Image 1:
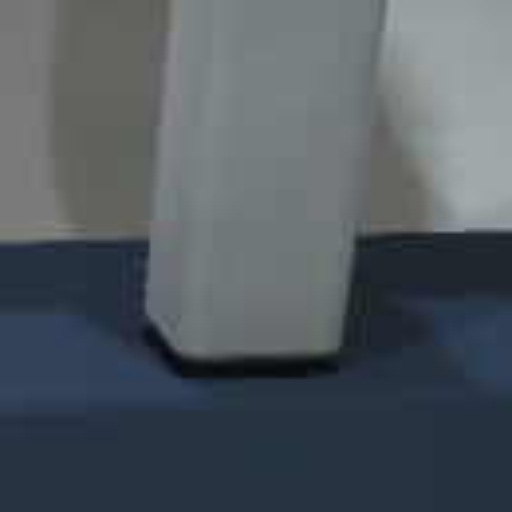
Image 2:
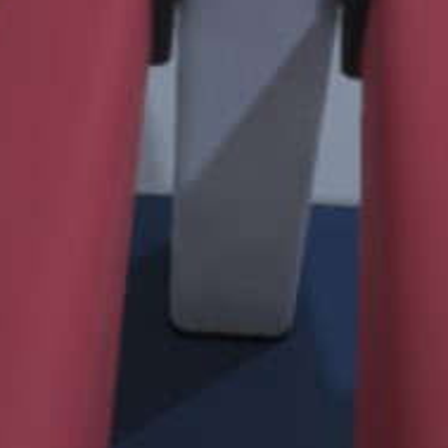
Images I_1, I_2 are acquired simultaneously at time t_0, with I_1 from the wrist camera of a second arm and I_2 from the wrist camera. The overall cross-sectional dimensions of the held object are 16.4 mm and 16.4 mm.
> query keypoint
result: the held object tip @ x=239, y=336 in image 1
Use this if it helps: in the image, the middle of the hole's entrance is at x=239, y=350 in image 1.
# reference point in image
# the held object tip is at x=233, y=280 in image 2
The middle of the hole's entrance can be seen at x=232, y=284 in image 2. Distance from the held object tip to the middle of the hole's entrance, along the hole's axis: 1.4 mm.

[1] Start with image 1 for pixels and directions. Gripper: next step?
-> It's lined up and straight, so slide it straight in.
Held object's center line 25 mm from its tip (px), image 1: x=269, y=68
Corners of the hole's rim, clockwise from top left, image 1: x=134, y=326, x=297, y=321, x=349, y=375, x=176, y=380
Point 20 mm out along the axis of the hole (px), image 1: x=263, y=139
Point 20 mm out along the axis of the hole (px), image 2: x=238, y=210
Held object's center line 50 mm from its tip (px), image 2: x=252, y=64
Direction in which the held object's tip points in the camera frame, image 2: [-0.08, 0.65, 0.75]
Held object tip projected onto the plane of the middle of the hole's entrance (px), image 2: x=233, y=285
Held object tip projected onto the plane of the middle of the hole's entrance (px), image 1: x=237, y=350
